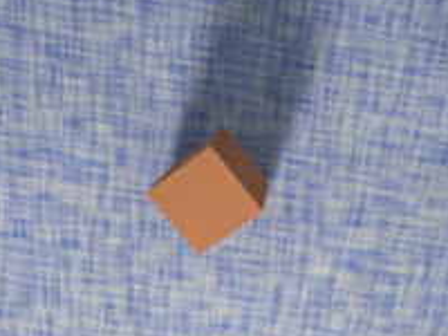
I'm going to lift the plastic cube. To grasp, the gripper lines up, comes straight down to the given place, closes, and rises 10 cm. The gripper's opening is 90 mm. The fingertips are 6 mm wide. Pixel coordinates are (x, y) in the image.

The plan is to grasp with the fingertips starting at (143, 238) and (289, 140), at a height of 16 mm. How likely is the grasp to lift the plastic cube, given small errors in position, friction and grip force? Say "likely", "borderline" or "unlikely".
likely
